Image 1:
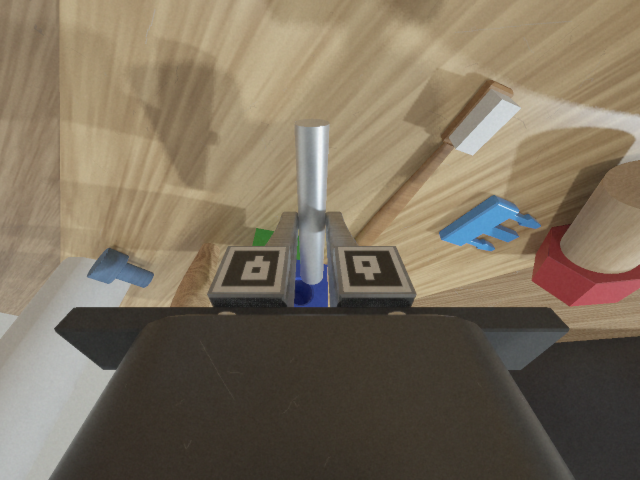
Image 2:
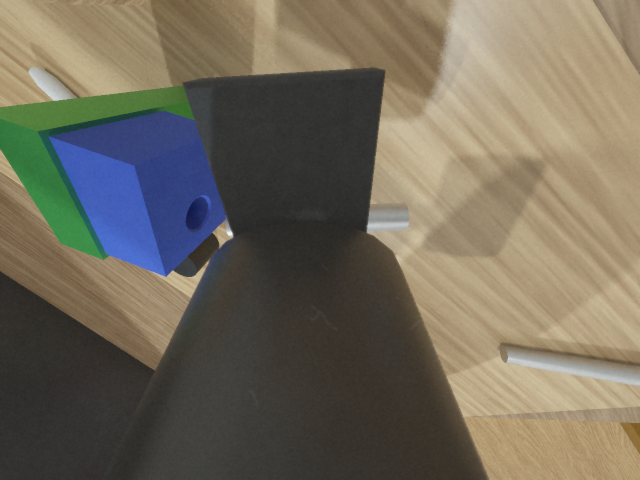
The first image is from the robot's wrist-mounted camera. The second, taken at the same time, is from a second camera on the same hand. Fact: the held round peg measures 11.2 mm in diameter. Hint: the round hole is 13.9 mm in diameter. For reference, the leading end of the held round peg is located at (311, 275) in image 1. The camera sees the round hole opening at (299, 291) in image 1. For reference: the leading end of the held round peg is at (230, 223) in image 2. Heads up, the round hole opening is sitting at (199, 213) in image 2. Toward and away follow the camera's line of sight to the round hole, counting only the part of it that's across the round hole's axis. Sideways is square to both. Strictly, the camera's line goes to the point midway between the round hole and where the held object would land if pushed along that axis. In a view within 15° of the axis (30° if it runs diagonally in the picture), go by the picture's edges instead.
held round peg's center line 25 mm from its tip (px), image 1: (311, 237)
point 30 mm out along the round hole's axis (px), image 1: (315, 264)
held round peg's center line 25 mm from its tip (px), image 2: (289, 221)
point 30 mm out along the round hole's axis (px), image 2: (268, 238)
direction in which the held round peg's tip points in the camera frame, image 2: [-1.00, 0.04, 0.03]
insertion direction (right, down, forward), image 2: [-0.94, -0.32, 0.08]
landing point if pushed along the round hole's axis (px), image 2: (206, 215)
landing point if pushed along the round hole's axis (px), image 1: (306, 284)

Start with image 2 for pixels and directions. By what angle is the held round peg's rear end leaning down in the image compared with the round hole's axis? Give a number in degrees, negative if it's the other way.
-21

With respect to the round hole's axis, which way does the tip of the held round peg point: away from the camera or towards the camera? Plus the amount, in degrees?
1 degree towards

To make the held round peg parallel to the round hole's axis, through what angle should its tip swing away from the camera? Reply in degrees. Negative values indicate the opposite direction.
1

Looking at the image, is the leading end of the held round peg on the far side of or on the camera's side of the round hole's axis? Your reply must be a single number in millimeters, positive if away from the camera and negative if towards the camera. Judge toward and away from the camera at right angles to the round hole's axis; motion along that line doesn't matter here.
5.4

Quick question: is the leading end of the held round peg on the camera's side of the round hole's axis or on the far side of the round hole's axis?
far side
